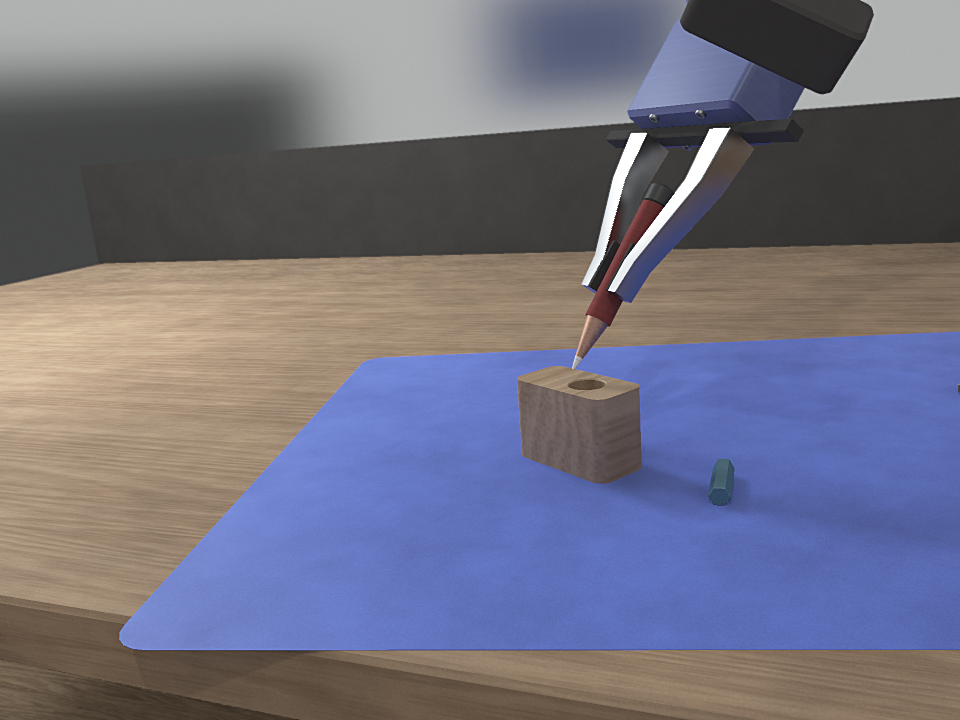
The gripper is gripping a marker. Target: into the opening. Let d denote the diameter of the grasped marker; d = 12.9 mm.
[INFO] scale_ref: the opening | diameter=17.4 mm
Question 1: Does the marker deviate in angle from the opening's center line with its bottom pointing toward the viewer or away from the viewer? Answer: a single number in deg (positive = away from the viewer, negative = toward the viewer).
-20
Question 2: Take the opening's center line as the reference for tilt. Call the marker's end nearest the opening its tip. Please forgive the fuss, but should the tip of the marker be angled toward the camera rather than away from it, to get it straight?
No
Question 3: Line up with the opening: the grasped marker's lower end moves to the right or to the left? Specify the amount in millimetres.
Right, 6 mm
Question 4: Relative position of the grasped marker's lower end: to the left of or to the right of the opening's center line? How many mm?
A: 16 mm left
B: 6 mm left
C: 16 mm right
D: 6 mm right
B
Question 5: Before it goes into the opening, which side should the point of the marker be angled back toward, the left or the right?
It should be angled back toward the right.
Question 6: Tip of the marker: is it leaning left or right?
Left.
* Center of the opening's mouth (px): [587, 384]
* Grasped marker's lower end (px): [573, 369]
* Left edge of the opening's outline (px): [568, 385]
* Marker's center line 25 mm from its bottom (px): [596, 321]
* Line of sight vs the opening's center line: 73 degrees
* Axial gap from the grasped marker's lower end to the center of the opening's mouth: 6 mm
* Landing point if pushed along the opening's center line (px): [573, 382]
